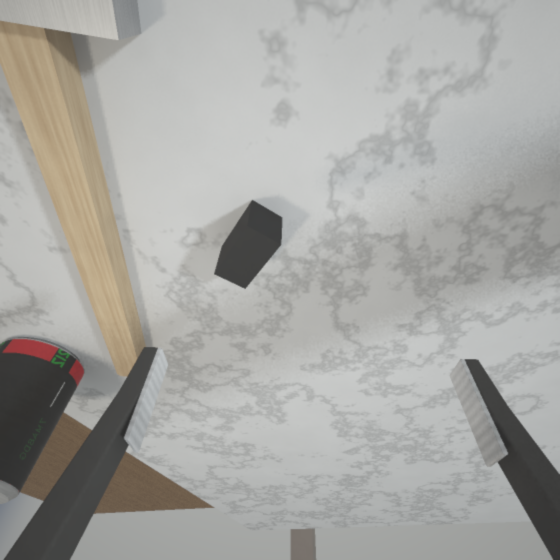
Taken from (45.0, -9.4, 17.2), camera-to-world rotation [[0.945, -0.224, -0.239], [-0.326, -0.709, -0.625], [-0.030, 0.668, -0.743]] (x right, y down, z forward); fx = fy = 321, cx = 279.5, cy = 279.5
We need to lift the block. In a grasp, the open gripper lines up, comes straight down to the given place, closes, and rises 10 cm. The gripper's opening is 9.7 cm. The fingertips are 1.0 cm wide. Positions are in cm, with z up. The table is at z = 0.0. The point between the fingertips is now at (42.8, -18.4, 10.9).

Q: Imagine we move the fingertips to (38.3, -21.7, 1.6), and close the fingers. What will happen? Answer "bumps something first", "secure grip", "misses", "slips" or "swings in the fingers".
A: slips

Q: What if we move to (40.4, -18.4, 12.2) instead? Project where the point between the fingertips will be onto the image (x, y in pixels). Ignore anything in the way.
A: (240, 406)

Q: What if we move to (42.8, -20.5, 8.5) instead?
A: (320, 340)
